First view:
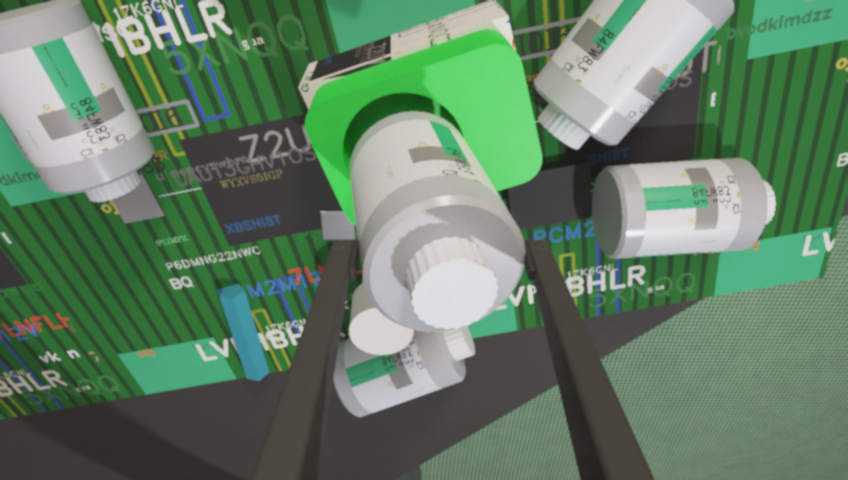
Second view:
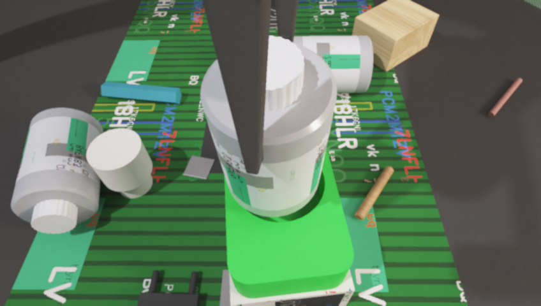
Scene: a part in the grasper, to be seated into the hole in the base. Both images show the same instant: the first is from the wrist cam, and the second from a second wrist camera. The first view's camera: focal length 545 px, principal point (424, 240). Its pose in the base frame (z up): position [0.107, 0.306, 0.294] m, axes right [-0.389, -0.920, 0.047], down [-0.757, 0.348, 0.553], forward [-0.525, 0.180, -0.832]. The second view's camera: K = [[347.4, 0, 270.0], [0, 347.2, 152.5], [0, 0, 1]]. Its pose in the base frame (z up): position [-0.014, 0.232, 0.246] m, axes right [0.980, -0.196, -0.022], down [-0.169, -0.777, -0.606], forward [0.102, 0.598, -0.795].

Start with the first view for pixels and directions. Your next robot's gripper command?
Swing the part's back end 7.2° left, pivoting on its leading end. Shift the part 0.23 cm left and 0.34 cm towards the camera. Then guide it straight in.
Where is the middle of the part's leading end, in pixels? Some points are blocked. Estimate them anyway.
(410, 168)
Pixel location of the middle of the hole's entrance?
(404, 152)
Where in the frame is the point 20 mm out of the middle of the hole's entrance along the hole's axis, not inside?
(405, 172)
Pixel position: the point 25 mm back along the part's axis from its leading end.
(419, 195)
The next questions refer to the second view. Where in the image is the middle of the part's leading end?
(273, 174)
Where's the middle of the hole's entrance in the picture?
(279, 181)
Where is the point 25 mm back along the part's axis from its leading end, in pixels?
(271, 152)
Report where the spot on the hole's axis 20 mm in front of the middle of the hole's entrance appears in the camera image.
(279, 161)
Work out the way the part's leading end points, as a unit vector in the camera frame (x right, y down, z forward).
[0.03, 0.50, 0.87]
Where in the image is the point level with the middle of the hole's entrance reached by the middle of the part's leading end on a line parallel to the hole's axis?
(273, 183)
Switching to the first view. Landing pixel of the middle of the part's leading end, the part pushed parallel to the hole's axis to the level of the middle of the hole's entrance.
(409, 159)
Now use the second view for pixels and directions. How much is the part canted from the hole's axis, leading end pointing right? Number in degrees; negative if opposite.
+0.5
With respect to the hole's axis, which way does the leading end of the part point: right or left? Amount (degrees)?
0.5° right
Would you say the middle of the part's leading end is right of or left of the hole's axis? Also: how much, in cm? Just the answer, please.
0.38 cm left
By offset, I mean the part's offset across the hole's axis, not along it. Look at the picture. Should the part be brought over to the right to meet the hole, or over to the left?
right
